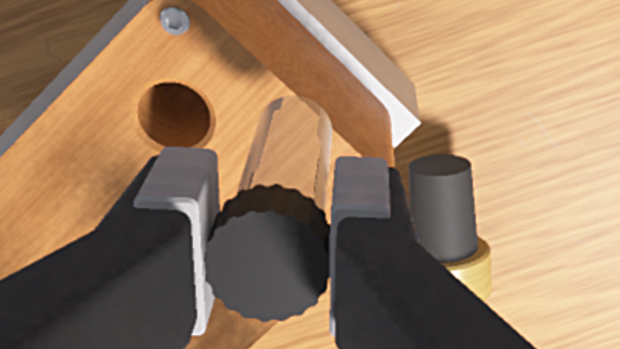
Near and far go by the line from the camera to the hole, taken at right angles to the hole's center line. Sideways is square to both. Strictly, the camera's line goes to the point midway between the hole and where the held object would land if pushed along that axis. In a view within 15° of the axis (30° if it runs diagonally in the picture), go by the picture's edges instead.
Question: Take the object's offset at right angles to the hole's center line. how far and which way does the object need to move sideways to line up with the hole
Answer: 21.9 mm left

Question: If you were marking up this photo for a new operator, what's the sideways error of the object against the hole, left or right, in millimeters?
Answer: Right, 21.9 mm

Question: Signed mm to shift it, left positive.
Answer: 21.9 mm

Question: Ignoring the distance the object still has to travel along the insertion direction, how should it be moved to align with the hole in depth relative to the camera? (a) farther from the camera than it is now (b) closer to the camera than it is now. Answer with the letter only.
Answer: a
